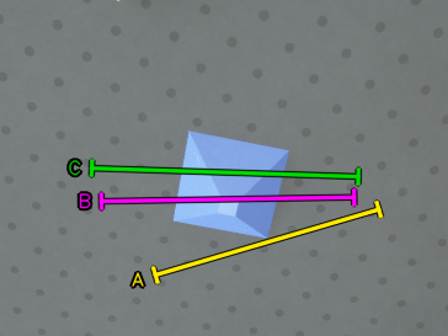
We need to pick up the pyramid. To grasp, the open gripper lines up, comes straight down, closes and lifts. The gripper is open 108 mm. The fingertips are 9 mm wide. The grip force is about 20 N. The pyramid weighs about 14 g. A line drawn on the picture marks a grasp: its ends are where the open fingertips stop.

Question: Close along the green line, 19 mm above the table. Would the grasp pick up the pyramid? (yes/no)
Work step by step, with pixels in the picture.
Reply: Open fingertips: (91, 168) and (358, 176)
Way in: clear.
Between the pads: nothing. They close 4 mm short of it.
Answer: no
